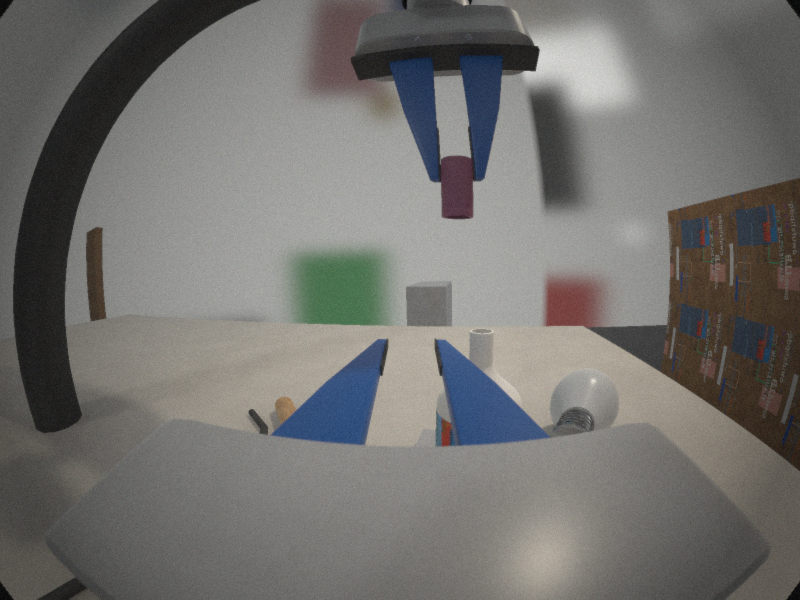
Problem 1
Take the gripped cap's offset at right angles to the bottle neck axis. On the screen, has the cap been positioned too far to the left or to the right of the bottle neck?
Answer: It has been positioned too far to the left.
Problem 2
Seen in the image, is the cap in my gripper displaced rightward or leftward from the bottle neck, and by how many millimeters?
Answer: Leftward, 11.8 mm
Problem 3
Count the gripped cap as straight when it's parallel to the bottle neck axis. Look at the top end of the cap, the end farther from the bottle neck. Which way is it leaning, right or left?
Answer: Right
